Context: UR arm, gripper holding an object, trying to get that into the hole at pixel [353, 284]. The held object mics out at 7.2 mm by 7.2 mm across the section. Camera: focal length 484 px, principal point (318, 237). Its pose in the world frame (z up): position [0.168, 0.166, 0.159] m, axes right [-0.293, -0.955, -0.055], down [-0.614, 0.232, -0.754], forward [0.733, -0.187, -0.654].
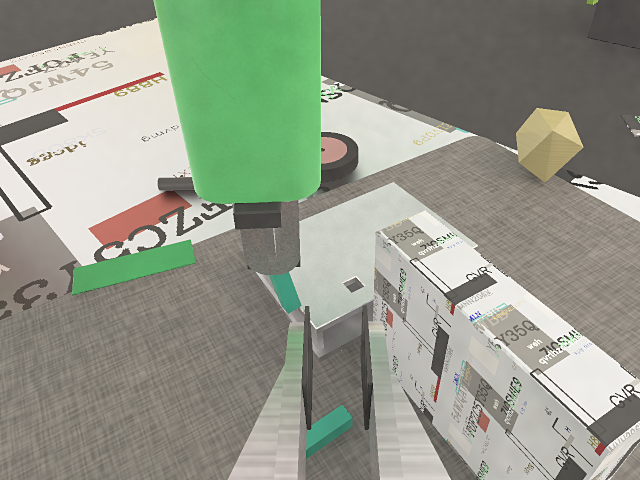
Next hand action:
Tilt the object's upper end 11 deg right and 5 deg toward the camera, pivoting on its lower end. Move the object 29.5 mm right and 13.1 mm away from the camera. Then guide it straight in.
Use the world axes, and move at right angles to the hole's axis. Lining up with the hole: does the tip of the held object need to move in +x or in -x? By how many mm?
+x, 5.3 mm
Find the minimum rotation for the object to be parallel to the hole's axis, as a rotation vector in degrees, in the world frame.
[9, -8, 0]
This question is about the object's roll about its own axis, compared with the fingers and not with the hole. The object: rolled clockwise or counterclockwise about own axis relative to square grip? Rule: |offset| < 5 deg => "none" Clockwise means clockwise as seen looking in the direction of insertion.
counterclockwise
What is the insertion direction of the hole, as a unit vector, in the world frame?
[0.00, 0.00, -1.00]
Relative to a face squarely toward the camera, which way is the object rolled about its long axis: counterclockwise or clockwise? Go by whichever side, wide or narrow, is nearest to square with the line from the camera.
counterclockwise
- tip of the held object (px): (291, 306)
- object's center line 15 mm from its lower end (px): (282, 282)
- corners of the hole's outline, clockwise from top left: (343, 282), (355, 276), (364, 285), (351, 292)
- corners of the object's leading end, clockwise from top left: (281, 306), (294, 298), (301, 306), (288, 314)
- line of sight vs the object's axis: 49 deg
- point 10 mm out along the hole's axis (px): (353, 269)
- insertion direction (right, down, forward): [0.05, 0.75, 0.65]
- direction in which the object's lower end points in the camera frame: [0.24, 0.78, 0.57]
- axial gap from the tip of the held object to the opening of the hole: 2.4 mm
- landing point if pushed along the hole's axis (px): (292, 309)
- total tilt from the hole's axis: 12 deg
